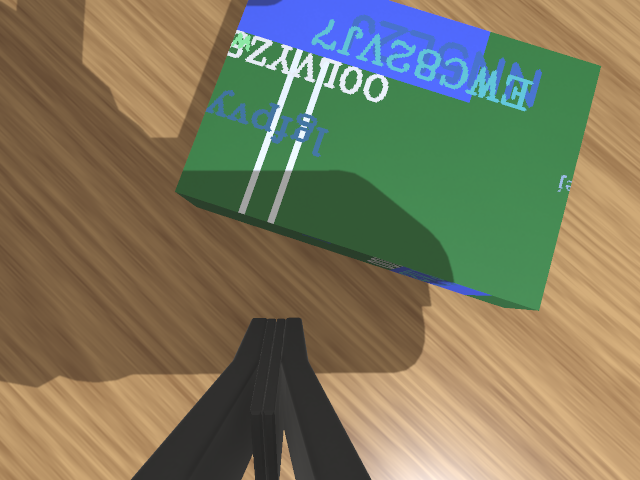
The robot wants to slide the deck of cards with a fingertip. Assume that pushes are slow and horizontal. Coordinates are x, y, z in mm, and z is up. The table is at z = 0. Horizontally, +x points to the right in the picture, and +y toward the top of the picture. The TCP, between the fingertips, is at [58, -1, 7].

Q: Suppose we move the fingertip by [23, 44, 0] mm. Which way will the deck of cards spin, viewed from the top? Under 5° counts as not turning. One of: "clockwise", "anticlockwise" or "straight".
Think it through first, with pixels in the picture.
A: The push goes from [278, 352] to [359, 194].
In the picture, it goes mostly up.
The center of mass is at [387, 140].
The push's line passes through the center of mass.
Pushing up, through the center of mass, slides it with almost no turn.
Answer: straight
